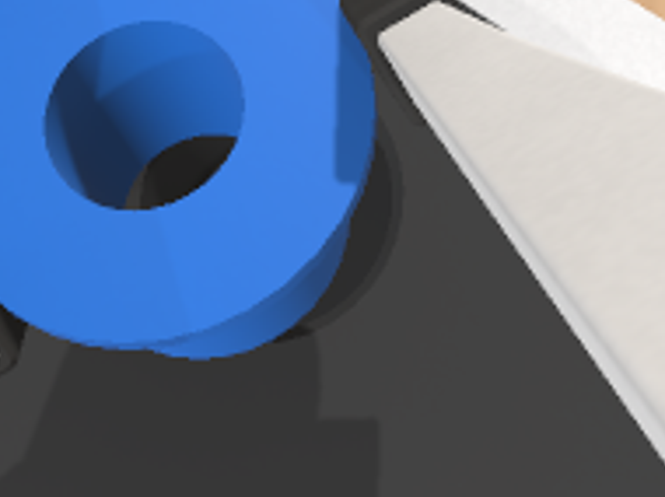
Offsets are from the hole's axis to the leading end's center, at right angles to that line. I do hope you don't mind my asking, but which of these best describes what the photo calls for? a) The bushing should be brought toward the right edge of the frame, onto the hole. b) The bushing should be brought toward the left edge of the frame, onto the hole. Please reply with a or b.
a
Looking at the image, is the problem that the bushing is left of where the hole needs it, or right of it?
It's left of it.
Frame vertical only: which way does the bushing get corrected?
Toward the top
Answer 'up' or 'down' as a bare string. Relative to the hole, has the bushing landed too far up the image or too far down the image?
down
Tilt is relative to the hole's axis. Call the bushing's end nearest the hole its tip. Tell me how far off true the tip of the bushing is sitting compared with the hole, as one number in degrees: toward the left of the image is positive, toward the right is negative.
5°
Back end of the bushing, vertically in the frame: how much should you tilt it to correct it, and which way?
7°, down
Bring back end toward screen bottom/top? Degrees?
Toward screen bottom, 7°
